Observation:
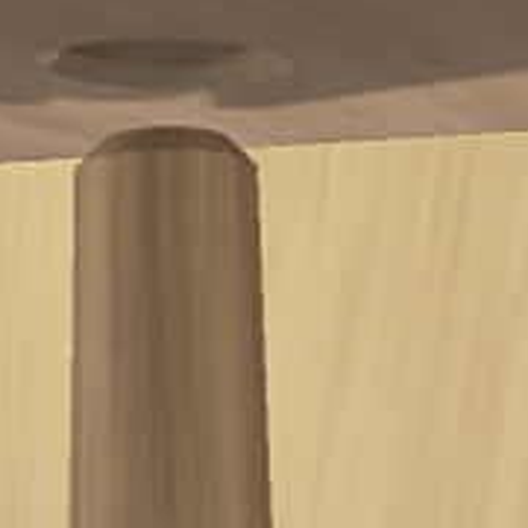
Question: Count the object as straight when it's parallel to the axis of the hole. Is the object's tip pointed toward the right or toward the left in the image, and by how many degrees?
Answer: Toward the left, 2°
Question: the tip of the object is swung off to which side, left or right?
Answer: left
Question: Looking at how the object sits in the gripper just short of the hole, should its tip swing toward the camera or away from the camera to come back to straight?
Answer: Its tip should swing 4° toward the camera.
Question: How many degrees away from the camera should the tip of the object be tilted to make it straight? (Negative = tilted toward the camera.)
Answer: -4°
